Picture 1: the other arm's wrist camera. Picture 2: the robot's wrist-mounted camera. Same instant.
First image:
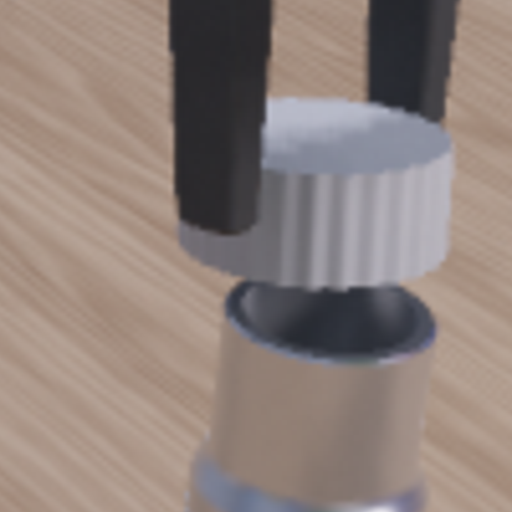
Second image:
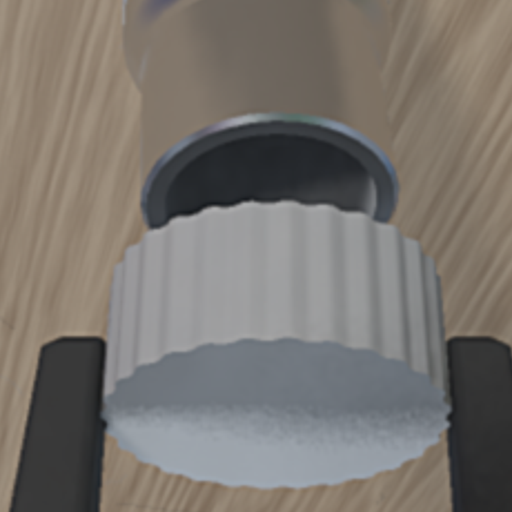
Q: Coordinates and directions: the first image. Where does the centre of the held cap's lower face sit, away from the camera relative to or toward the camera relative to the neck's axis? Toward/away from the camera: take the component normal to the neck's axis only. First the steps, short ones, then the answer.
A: The first image: leading end at (311, 244), neck at (331, 311)
The second image: leading end at (276, 291), neck at (270, 206)
Let g be the gap along the axis, d the offset away from the first image's camera, and s the offset to the right in the first image
s ≈ -3.2 mm
In the first image it looks 7.5 mm out along the axis: 0.89 g + 0.45 d = 7.5
In the second image it looks -0.1 mm across the axis (right is positive): -0.87 d - 0.5 s = -0.1
Solving: g = 7.4 mm, d = 2.0 mm
Final answer: Away
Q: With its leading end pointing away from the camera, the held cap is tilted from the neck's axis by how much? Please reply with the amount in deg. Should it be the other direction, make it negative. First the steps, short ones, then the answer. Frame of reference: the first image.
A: Leading end at (311, 244)
10 mm back along its center line: (316, 162)
If it were straight, that would be at (321, 166)
The difference has a component of 4.1 px away from the camera
At about 3.48 px/mm, that's 4.1 / 3.48 = 1.2 mm
Its rear end leans asin(1.2 / 10) = 7° that way, so its leading end points toward the camera
Final answer: -7
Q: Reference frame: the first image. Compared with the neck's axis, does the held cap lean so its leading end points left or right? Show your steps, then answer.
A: Leading end at (311, 244)
10 mm back along its center line: (316, 162)
If it were straight, that would be at (321, 166)
The difference has a component of 6.0 px left
At about 8.66 px/mm, that's 6.0 / 8.66 = 0.7 mm
Its rear end leans asin(0.7 / 10) = 4° that way, so its leading end points right
Final answer: Right
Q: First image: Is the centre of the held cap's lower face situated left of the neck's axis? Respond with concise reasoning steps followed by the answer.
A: Leading end at (311, 244), neck at (331, 311)
Gap along the axis ≈ 7.4 mm
Pushed straight on, it lands at (304, 300)
Its miss has a component of 27.6 px left
Scale that way ≈ 8.52 px/mm
Offset = 27.6 / 8.52 = 3.2 mm
Final answer: Yes
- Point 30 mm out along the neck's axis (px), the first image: (361, 76)
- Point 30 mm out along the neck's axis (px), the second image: (292, 483)
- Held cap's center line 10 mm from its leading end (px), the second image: (276, 387)
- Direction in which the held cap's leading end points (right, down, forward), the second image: [0.00, -0.80, 0.60]
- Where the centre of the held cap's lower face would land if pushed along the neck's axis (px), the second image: (271, 231)
